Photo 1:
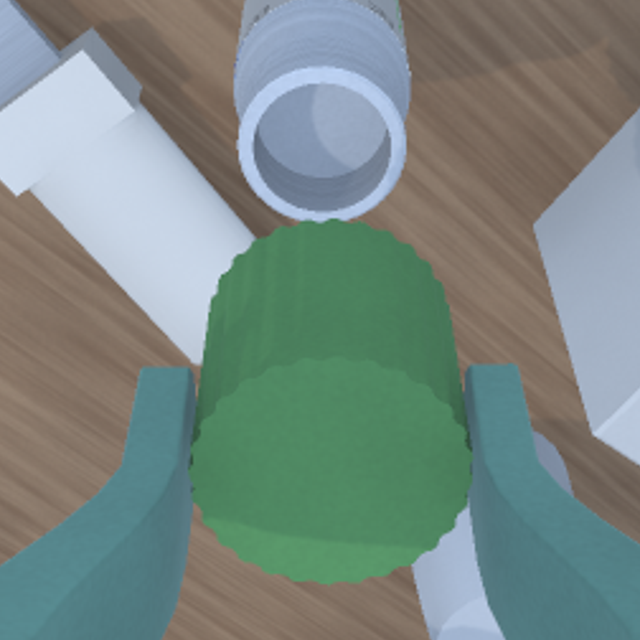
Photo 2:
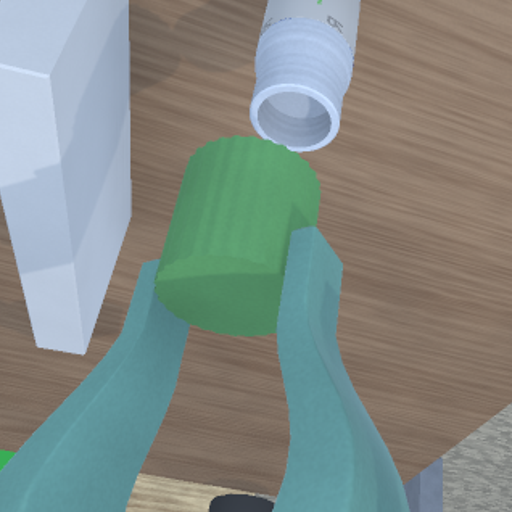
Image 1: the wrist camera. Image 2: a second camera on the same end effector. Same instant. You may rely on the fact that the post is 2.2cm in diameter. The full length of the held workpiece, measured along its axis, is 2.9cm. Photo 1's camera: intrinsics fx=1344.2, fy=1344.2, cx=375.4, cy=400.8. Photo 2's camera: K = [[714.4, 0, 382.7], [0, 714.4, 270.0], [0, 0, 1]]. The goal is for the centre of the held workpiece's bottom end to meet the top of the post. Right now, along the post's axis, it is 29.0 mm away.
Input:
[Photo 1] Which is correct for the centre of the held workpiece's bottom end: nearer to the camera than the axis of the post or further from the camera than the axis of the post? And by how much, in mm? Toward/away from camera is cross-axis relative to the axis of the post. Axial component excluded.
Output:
10 mm further

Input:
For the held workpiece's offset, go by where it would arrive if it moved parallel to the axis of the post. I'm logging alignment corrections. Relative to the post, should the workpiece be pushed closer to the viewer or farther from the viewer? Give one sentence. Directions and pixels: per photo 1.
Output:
It should be pushed closer to the viewer.

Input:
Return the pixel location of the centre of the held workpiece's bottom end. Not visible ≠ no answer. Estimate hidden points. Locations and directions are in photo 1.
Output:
(329, 327)

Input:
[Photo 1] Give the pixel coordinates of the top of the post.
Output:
(322, 149)

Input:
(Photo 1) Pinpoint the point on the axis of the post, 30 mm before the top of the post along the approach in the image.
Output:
(322, 259)

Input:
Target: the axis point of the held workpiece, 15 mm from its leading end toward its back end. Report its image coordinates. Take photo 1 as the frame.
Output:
(330, 399)

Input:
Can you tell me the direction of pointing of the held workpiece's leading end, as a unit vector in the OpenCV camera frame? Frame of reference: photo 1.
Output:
[-0.03, -0.56, 0.83]

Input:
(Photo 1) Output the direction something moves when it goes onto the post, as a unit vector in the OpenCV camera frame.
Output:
[-0.03, -0.57, 0.82]

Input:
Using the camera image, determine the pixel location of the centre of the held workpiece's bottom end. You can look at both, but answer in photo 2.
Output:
(254, 184)

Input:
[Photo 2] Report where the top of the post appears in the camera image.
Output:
(294, 120)

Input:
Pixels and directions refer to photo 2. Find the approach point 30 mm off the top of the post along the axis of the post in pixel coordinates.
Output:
(277, 215)

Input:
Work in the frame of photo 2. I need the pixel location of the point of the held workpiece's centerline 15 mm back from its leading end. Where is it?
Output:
(242, 240)

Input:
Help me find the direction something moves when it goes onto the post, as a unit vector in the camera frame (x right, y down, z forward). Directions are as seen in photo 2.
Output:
[0.05, -0.81, 0.58]

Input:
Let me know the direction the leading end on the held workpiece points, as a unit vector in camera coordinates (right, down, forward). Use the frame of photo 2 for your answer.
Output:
[0.05, -0.82, 0.58]

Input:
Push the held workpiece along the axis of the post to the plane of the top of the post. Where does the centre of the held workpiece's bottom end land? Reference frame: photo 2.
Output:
(273, 92)

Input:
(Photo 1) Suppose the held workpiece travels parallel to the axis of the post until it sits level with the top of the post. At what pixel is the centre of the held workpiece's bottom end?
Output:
(328, 215)
